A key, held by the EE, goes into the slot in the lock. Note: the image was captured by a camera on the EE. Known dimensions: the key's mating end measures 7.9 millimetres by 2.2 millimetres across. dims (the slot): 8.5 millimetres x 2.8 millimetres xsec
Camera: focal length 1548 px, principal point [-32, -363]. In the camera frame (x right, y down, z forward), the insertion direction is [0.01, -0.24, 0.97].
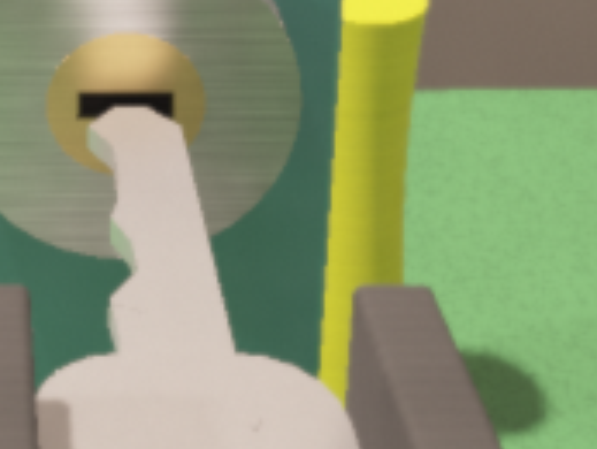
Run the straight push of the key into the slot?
Yes. It's lined up and straight, so guide it straight in.
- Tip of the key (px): [129, 117]
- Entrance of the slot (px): [125, 105]
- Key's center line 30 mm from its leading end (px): [174, 360]
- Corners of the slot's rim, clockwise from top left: [77, 90], [174, 91], [173, 119], [76, 118]
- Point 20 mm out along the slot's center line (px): [150, 248]
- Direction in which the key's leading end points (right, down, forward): [0.00, -0.24, 0.97]
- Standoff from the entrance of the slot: 2.2 mm
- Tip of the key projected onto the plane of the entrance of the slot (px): [126, 104]
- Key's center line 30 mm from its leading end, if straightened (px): [170, 360]
